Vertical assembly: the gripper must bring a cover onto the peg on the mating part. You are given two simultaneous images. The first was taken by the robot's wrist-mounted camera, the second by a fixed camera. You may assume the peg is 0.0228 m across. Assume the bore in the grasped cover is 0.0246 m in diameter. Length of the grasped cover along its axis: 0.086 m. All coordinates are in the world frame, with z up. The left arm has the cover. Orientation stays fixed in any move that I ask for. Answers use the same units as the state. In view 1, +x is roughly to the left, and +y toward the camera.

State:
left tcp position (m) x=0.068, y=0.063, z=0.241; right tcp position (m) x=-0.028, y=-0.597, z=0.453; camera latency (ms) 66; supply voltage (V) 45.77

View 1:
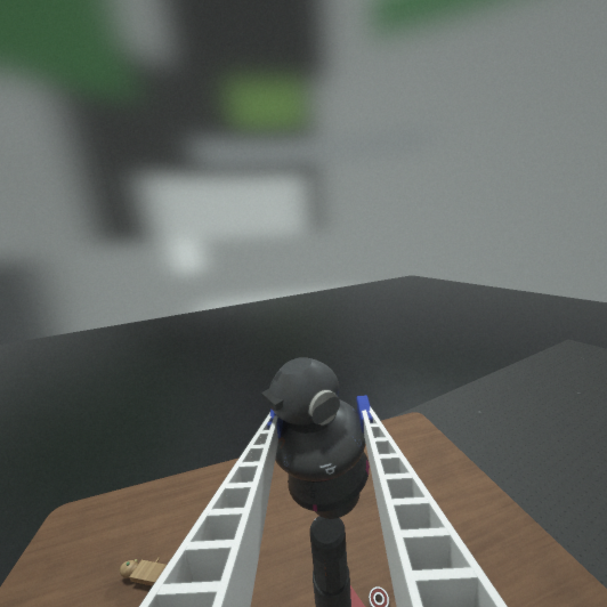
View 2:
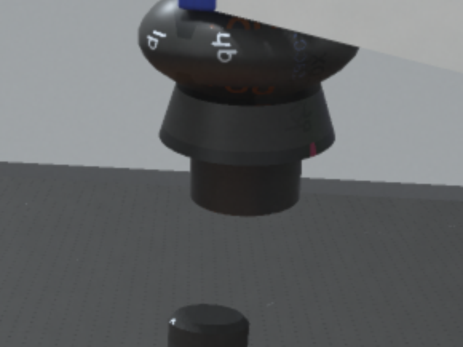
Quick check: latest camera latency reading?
66 ms
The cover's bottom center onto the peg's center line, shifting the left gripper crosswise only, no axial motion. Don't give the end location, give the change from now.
x=0.006, y=-0.005, z=0.000
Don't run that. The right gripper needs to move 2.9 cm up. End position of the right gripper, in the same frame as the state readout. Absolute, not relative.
x=-0.028, y=-0.597, z=0.482
